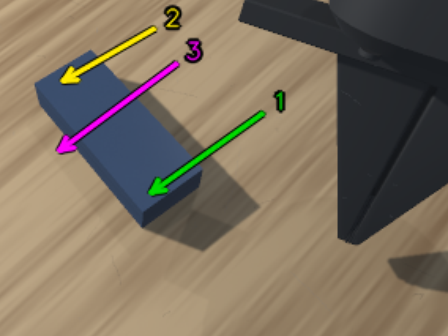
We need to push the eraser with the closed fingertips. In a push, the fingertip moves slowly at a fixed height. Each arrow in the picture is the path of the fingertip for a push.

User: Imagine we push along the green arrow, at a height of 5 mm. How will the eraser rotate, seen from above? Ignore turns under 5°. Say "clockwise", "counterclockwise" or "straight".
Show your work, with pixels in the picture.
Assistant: The push goes from (262, 113) to (151, 192).
In the picture, it goes mostly left.
The center of mass is at (115, 134).
The push's line passes below the center of mass.
Pushing left, below the center of mass, turns it clockwise.
Answer: clockwise
